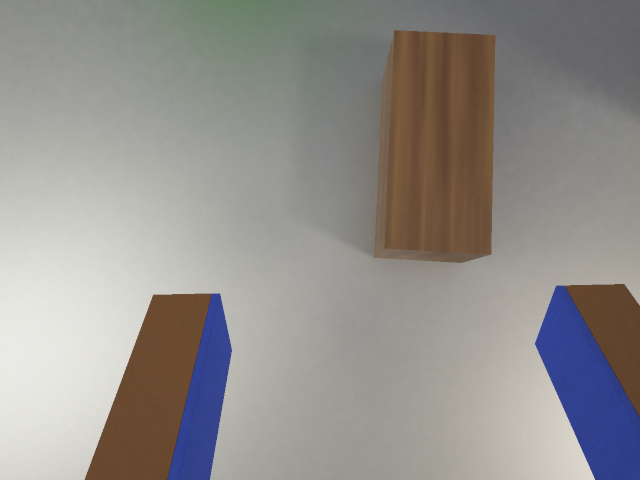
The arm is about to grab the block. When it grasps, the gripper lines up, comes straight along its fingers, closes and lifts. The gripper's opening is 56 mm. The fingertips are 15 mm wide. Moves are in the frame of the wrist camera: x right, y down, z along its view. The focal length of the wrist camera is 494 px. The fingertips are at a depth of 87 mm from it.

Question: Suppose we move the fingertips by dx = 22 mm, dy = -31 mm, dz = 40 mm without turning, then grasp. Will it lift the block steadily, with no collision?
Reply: Yes

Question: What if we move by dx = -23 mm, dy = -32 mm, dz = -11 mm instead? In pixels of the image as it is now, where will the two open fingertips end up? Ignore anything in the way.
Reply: (66, 128) and (429, 118)

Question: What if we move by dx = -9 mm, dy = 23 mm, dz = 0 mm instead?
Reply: (176, 452) and (493, 446)
